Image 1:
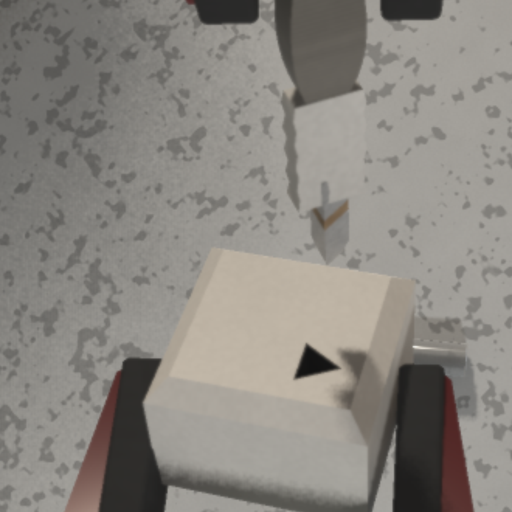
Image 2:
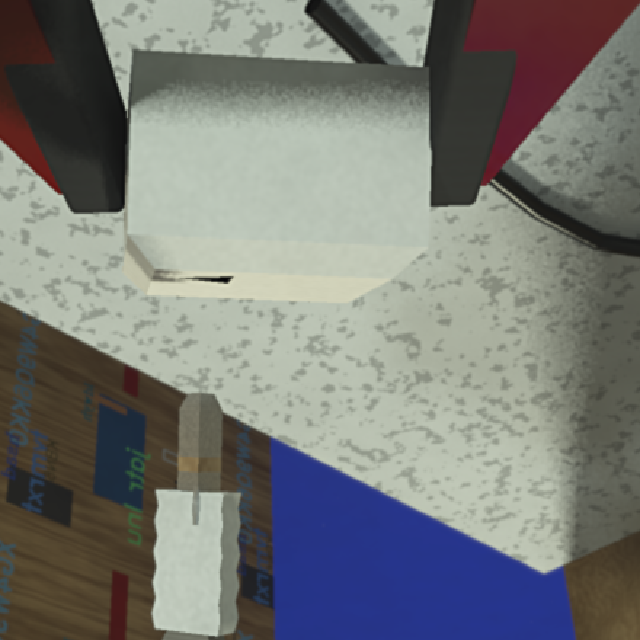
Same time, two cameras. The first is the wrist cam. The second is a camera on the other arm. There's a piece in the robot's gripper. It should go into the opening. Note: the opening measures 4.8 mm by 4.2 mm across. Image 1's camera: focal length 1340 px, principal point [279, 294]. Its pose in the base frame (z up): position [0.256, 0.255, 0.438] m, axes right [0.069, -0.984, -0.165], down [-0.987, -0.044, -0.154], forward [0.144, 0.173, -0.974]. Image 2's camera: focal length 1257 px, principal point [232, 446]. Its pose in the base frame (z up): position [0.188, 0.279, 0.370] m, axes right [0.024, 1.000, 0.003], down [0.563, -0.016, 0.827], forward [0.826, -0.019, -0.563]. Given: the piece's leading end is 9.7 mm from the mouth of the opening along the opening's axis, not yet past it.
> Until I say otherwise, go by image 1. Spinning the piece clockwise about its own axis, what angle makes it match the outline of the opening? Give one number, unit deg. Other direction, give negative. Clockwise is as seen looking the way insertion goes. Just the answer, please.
+37
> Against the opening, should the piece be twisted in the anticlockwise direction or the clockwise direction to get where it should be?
clockwise
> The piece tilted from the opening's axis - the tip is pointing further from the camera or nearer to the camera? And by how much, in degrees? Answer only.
0 degrees
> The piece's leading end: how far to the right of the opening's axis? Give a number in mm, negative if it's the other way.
+2
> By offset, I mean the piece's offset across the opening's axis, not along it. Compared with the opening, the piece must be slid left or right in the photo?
Left
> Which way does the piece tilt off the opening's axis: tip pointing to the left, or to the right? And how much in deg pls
0 degrees
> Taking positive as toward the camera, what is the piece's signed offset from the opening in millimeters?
-6 mm
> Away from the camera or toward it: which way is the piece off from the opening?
away
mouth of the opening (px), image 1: [313, 363]
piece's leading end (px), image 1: [329, 256]
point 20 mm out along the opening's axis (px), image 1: [306, 229]
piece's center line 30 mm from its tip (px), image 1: [320, 17]
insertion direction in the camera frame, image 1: [0.05, 0.69, 0.73]
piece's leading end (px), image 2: [201, 393]
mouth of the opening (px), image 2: [213, 279]
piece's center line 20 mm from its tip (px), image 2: [195, 609]
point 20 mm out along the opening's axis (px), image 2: [206, 508]
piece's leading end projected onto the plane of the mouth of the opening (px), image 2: [204, 288]
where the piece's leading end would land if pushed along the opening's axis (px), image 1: [331, 318]
